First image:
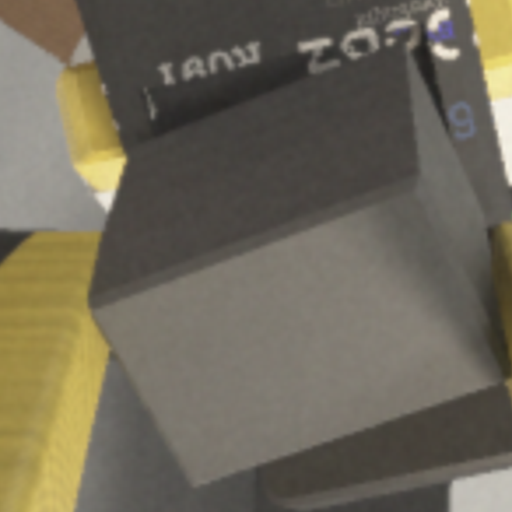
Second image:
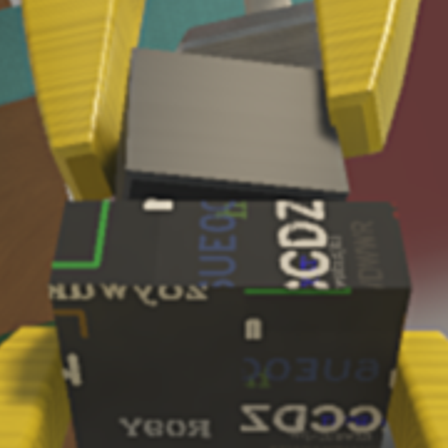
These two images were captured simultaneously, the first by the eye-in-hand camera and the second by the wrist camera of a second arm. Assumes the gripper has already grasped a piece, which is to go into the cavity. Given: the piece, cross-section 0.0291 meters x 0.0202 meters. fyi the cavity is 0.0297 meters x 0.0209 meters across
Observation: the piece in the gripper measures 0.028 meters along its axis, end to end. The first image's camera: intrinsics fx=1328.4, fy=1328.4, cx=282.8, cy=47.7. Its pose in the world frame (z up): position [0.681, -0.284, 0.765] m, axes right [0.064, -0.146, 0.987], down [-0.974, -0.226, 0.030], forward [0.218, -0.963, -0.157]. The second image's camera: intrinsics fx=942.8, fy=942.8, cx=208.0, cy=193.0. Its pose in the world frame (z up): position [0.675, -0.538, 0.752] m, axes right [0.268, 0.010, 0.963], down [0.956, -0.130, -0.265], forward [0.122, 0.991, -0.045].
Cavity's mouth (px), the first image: (305, 148)
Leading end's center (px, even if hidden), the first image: (306, 176)
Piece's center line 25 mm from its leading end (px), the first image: (300, 322)
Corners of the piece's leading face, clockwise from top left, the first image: (140, 148), (399, 45), (471, 204), (222, 296)
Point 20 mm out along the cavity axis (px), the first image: (308, 239)
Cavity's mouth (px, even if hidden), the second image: (225, 274)
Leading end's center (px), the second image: (225, 239)
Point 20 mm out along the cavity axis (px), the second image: (226, 175)
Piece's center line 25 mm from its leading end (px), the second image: (218, 121)
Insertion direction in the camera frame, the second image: [-0.02, 0.66, -0.75]
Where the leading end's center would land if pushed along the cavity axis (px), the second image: (225, 273)
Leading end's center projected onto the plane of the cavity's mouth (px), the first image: (305, 150)
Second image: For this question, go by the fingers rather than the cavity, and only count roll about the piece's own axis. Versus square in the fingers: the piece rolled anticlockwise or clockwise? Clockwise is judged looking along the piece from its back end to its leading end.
Anticlockwise
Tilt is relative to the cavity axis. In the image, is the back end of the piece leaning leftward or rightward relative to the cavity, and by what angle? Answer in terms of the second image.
Leftward, 3°
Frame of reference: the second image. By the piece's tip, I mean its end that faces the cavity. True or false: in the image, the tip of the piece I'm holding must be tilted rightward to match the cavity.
False
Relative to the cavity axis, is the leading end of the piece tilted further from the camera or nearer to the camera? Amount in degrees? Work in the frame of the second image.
Further, 3°
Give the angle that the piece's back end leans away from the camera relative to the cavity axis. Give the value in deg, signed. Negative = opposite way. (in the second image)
-3
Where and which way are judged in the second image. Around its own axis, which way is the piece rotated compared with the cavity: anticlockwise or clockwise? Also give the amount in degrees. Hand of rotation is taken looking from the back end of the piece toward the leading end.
Anticlockwise, 10°
